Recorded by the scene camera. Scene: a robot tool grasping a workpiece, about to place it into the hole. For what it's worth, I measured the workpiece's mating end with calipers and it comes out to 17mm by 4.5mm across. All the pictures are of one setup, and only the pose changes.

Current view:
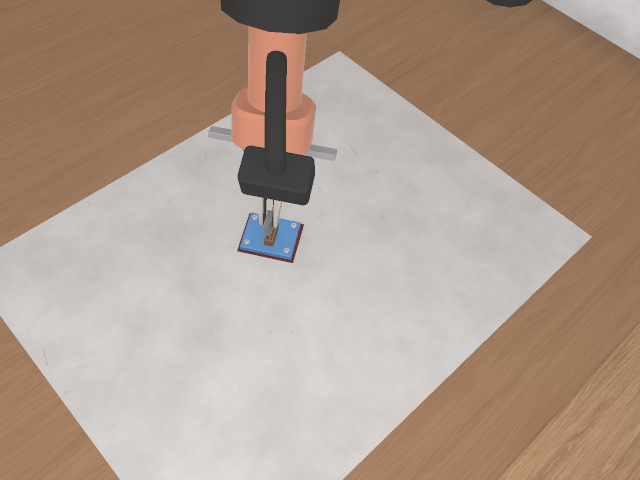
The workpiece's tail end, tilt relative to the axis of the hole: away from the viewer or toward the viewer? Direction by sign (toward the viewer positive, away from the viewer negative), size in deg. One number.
-2

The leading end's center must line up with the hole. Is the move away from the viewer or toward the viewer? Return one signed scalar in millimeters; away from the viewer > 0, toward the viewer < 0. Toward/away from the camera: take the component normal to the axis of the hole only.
2

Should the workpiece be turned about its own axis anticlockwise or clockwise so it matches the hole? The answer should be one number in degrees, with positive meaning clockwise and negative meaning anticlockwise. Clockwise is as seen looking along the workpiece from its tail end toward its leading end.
1

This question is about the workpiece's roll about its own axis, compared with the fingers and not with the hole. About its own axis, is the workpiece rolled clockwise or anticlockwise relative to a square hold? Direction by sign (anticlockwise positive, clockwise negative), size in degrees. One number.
0
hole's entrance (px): (271, 231)

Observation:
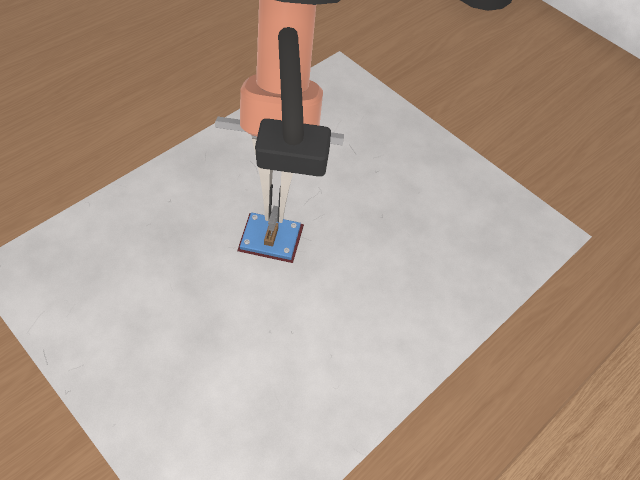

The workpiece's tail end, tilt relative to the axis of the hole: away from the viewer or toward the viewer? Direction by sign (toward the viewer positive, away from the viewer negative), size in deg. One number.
1

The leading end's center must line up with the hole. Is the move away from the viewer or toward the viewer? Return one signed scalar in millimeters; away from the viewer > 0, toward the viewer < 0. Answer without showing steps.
1

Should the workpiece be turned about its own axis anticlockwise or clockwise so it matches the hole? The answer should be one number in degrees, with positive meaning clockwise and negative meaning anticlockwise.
-1

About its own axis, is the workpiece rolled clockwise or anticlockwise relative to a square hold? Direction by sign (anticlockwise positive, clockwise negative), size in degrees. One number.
-5
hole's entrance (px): (271, 231)

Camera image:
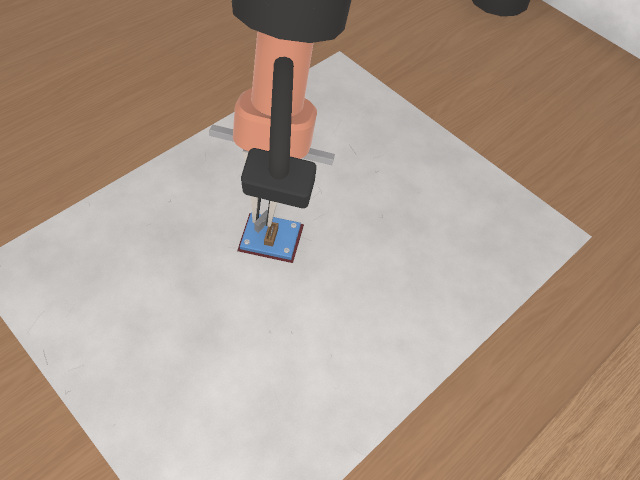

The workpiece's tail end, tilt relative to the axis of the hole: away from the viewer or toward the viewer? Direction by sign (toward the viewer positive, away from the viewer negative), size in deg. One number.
1

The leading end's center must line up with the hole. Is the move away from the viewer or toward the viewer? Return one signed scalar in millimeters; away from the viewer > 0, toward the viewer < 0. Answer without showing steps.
-6

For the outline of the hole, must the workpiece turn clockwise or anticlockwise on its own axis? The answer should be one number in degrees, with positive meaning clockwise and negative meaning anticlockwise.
-23

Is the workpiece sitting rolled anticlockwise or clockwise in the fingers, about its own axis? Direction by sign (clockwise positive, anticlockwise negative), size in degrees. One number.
23
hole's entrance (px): (271, 231)

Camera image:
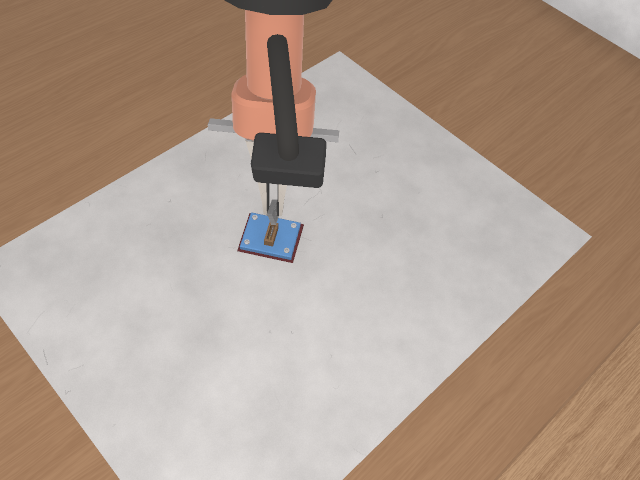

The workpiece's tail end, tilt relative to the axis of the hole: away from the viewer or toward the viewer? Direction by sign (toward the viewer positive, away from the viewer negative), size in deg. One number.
-14

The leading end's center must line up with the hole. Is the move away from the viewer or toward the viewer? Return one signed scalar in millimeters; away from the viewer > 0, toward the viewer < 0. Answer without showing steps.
-2

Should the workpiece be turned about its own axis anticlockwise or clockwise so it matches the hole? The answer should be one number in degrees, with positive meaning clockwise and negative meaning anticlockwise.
1

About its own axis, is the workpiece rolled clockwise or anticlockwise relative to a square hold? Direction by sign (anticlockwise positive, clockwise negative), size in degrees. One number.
-8
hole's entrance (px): (271, 231)
